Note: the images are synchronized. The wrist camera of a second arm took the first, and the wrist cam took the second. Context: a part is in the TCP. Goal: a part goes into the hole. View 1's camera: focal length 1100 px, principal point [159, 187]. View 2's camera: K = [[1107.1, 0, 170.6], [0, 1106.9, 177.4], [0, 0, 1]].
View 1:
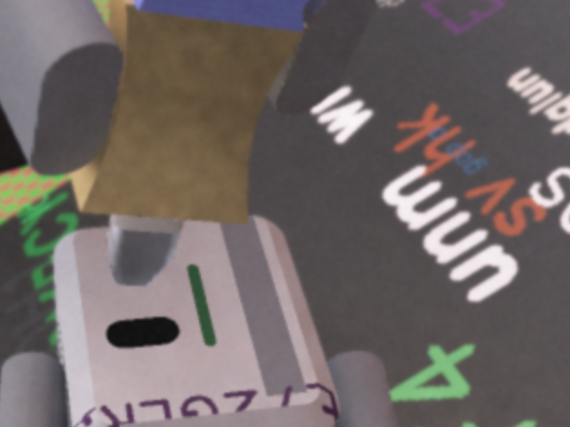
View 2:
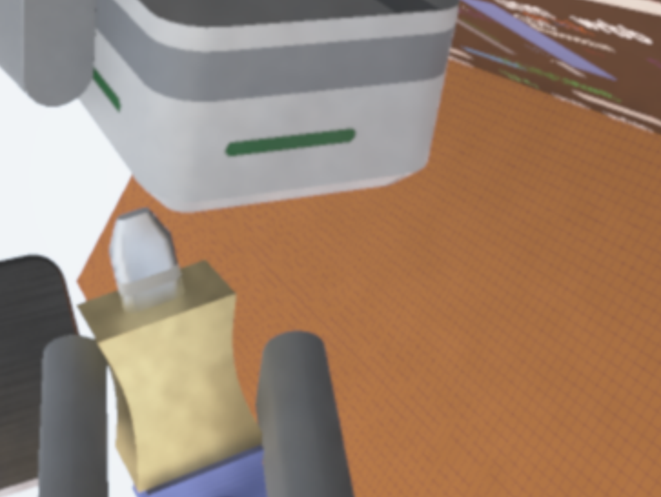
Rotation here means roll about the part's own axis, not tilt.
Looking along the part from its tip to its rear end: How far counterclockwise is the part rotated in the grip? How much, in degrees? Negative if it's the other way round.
15

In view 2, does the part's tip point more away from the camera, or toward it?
toward
